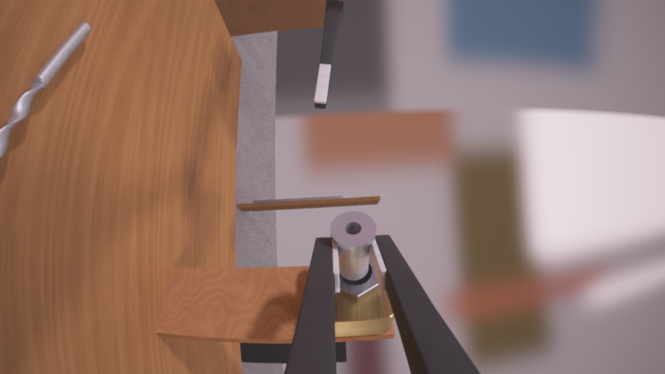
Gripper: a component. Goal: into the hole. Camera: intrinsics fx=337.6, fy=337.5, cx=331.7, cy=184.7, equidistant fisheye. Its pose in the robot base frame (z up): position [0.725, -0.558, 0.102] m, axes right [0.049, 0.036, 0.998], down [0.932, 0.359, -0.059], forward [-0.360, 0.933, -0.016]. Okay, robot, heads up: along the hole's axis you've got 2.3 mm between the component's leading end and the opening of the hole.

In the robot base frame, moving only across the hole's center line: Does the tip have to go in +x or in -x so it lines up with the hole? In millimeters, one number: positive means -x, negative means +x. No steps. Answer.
0
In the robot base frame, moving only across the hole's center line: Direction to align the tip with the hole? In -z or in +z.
+z
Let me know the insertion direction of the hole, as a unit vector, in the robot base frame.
[0.44, 0.90, 0.00]
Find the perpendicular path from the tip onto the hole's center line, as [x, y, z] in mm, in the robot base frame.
[0.3, -0.1, 0.9]
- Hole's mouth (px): (355, 271)
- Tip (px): (353, 267)
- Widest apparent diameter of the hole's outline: 33 px
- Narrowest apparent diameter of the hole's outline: 28 px
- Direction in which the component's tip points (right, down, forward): [0.05, 0.73, 0.68]
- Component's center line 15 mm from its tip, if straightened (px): (353, 248)
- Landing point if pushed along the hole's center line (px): (353, 270)
